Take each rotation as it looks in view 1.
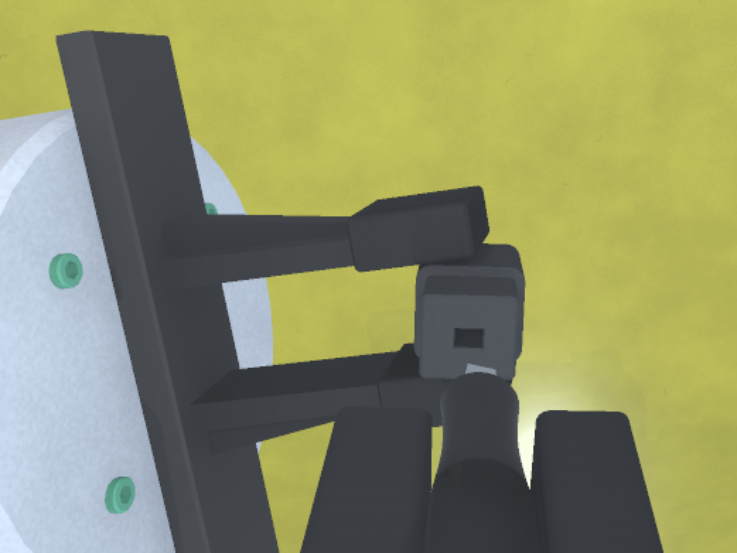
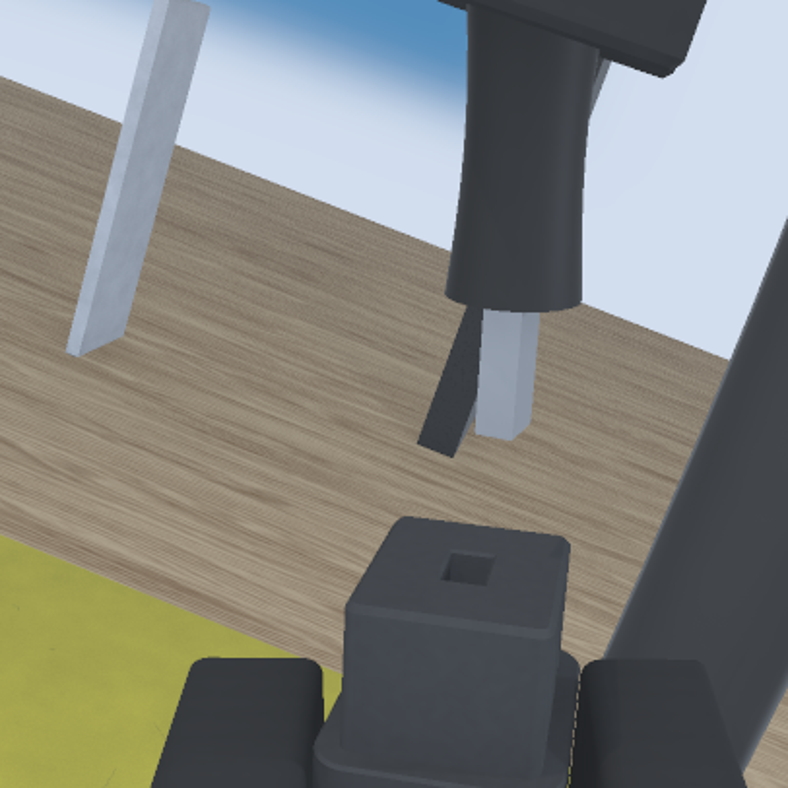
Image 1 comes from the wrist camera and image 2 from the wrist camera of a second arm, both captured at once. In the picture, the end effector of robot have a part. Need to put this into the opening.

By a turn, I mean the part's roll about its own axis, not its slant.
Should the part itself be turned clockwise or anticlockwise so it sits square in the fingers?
anticlockwise
